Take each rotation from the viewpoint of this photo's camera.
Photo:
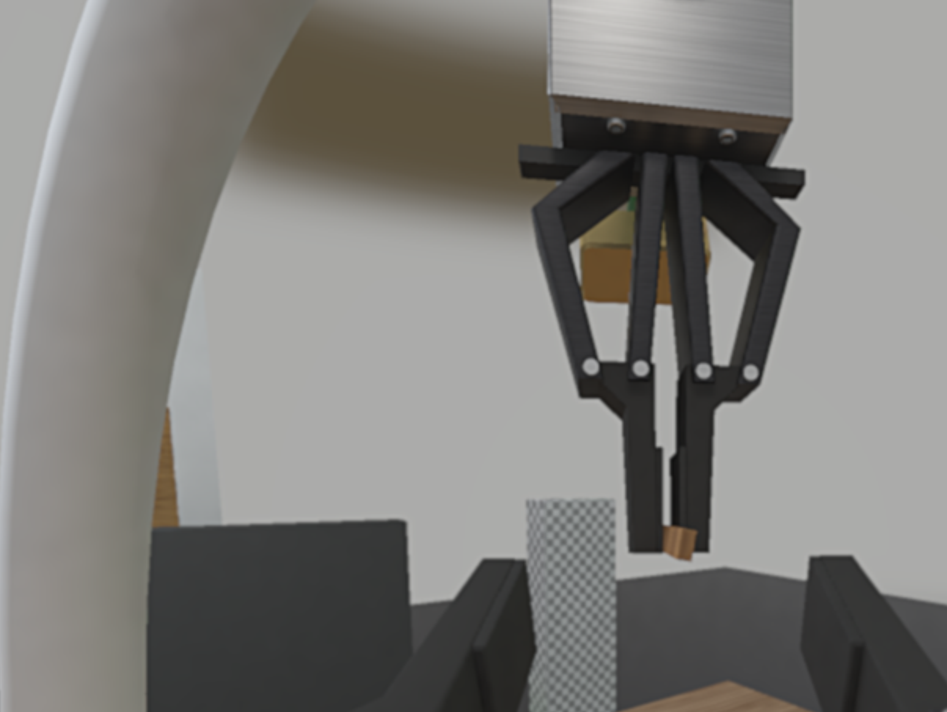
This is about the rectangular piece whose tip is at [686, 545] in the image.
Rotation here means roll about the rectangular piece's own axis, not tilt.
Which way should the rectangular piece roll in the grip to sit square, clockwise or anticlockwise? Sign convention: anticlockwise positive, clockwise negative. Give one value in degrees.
9
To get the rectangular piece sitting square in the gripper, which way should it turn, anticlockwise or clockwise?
anticlockwise
